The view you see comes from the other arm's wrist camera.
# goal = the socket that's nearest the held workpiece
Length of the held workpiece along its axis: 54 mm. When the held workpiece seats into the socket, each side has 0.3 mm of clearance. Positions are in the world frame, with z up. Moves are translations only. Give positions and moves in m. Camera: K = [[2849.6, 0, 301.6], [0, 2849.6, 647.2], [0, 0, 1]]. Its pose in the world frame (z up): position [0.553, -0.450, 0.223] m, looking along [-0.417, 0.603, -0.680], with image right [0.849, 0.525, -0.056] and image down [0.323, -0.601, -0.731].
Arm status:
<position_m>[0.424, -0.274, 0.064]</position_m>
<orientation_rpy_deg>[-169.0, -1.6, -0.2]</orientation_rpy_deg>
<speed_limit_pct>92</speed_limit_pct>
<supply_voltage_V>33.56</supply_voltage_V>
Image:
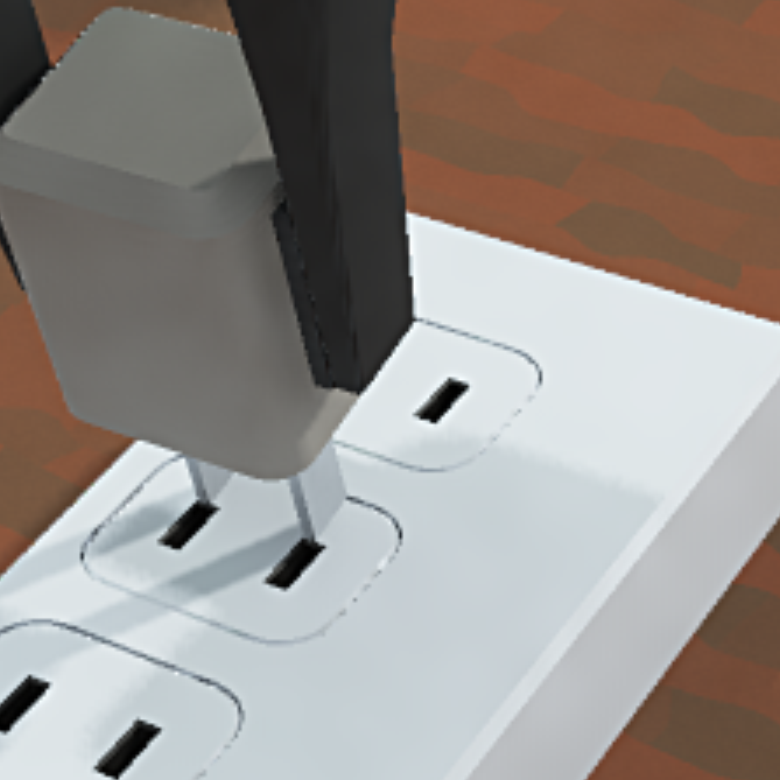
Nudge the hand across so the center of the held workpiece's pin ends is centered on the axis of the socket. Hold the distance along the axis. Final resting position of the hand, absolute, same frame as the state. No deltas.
[0.424, -0.280, 0.064]

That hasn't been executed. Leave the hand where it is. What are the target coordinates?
[0.424, -0.274, 0.064]
